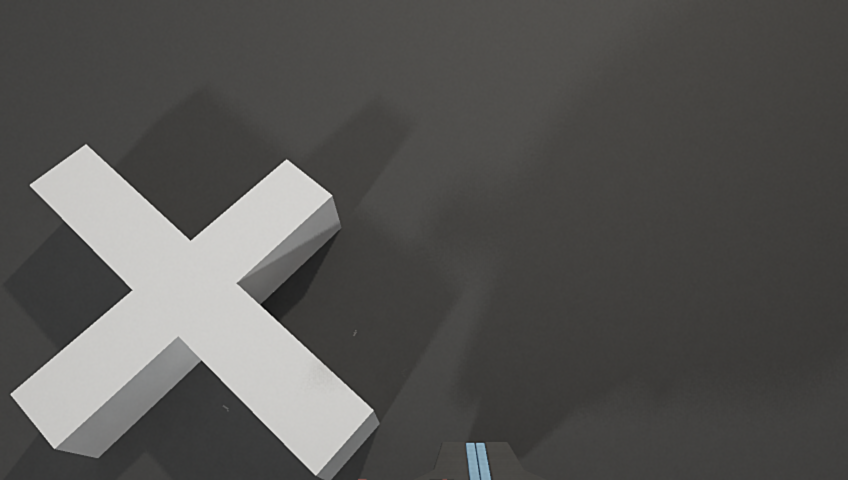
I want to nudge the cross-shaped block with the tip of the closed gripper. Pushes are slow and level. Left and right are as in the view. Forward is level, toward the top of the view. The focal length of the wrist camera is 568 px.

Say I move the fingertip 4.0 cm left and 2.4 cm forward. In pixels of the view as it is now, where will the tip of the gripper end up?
(301, 360)

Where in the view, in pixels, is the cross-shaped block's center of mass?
(197, 299)

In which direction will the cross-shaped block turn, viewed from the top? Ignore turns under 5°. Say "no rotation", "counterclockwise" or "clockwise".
no rotation
